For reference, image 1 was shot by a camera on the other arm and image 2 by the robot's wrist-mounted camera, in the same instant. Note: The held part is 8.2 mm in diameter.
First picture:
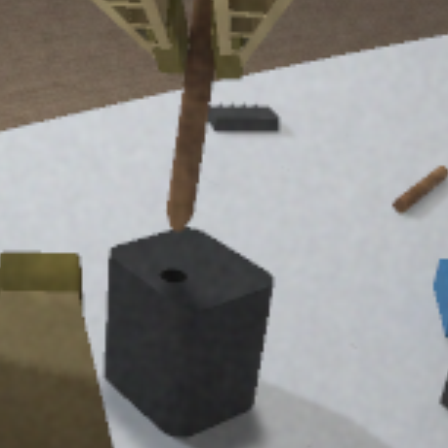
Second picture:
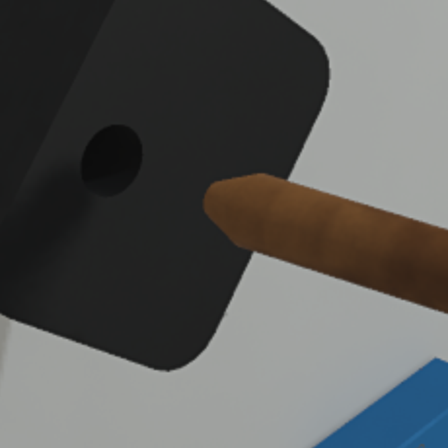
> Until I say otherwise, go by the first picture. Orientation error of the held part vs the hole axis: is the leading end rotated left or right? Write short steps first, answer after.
Leading end at (177,229)
50 mm back along its center line: (200,62)
If it were straight, that would be at (189,66)
The difference has a component of 11.7 px right
At about 3.61 px/mm, that's 11.7 / 3.61 = 3.2 mm
Its rear end leans asin(3.2 / 50) = 4° that way, so its leading end points left
Answer: left

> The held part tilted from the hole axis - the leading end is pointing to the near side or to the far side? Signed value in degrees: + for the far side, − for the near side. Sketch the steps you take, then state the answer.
If it were straight, the held part would be seen about 64° from end-on
It's seen about 71° from end-on
Its rear end leans 71 - 64 = 7° to the far side, so its leading end points to the near side
Answer: -7
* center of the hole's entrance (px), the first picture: (173,275)
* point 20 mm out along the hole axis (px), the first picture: (178,217)
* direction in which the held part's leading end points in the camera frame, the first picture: [-0.09, 0.93, 0.36]
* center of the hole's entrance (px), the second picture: (112,160)
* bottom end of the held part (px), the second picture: (215,198)
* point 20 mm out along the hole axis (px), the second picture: (242,209)
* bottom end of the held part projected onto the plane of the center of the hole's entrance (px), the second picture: (112,160)
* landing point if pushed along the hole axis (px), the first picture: (173,275)

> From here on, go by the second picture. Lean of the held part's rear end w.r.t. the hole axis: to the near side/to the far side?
far side

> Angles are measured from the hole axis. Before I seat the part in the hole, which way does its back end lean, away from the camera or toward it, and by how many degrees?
Away from the camera, by 8 degrees.
